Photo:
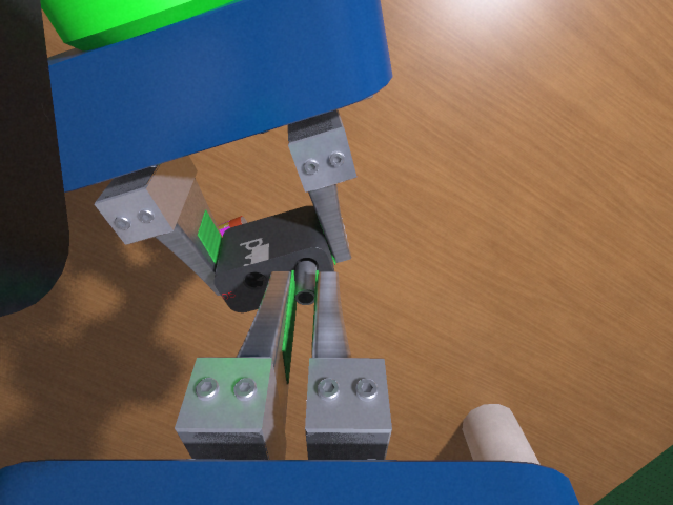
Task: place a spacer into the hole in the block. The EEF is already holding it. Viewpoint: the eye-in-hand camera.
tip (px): (306, 268)
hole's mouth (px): (306, 267)
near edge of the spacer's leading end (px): (305, 260)
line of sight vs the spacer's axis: 41°
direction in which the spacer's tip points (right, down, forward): [-0.05, -0.62, 0.78]
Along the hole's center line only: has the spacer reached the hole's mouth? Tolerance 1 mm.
yes
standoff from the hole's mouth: 0.9 mm
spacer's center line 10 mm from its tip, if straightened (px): (307, 287)
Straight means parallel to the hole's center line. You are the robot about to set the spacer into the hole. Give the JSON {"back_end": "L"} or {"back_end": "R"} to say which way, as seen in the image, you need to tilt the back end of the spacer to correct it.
{"back_end": "R"}
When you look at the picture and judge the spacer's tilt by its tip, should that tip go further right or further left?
The tip should go further left.
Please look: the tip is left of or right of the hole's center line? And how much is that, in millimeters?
0.1 mm left
